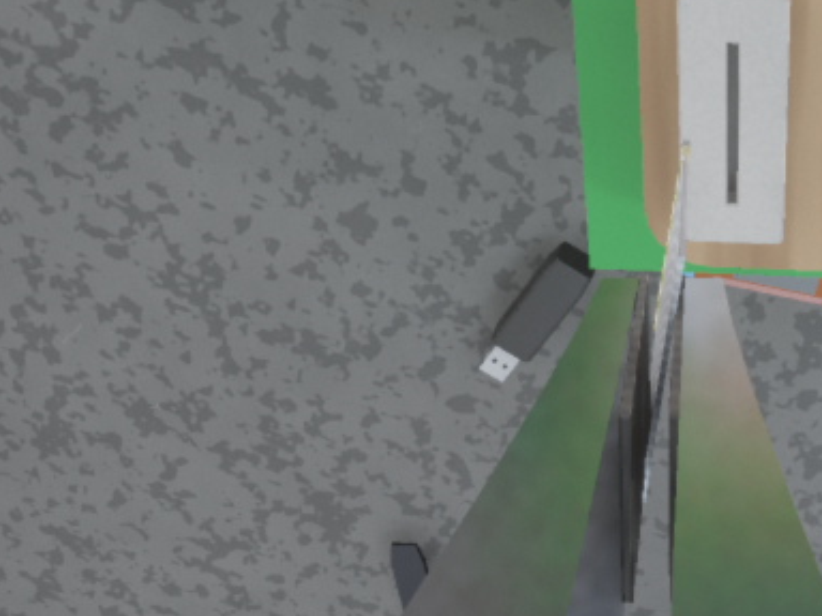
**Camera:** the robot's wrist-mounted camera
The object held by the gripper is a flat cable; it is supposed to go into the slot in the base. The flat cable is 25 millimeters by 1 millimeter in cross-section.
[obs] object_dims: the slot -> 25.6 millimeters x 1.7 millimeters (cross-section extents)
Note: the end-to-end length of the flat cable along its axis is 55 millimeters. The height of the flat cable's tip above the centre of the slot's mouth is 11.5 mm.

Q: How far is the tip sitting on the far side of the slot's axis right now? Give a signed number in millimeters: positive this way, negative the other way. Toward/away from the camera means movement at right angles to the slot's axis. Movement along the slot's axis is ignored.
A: +11
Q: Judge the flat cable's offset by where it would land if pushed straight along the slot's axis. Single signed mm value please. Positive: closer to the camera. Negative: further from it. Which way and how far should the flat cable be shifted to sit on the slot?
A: 11
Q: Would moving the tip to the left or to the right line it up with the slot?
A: right
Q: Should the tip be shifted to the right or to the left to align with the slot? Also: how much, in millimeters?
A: 6 mm right
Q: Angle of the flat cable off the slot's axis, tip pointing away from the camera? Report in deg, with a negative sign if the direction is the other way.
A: +16
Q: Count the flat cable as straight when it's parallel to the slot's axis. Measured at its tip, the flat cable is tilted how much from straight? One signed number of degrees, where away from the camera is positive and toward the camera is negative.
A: +16°
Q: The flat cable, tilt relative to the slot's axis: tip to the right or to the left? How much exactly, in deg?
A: 3° left
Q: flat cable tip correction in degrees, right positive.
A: 3
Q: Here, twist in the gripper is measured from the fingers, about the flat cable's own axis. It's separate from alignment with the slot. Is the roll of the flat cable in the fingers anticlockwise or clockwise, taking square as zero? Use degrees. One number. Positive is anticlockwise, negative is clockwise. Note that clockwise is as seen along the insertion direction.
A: -9
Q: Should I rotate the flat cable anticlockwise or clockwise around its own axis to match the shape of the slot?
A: anticlockwise
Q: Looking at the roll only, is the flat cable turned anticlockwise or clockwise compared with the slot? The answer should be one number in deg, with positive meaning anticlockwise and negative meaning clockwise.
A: -9
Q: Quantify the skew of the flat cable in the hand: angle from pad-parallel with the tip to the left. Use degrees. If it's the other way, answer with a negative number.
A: 0
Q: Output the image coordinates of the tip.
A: [672, 226]
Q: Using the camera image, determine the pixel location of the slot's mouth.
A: [732, 127]
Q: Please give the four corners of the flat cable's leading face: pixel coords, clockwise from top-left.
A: [682, 140], [690, 141], [663, 309], [656, 308]
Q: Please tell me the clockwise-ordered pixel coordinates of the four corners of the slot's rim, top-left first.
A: [726, 44], [738, 44], [737, 204], [726, 204]
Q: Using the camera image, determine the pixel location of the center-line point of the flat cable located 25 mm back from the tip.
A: [668, 282]
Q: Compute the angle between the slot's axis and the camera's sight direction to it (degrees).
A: 26
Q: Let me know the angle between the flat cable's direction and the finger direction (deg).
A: 0
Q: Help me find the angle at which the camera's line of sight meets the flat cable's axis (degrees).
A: 16
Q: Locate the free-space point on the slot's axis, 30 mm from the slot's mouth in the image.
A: [717, 234]
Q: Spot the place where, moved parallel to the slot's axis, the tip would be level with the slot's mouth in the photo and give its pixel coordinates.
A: [680, 186]
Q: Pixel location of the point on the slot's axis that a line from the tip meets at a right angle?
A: [727, 164]
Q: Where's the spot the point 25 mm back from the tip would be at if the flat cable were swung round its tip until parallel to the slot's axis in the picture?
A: [651, 331]
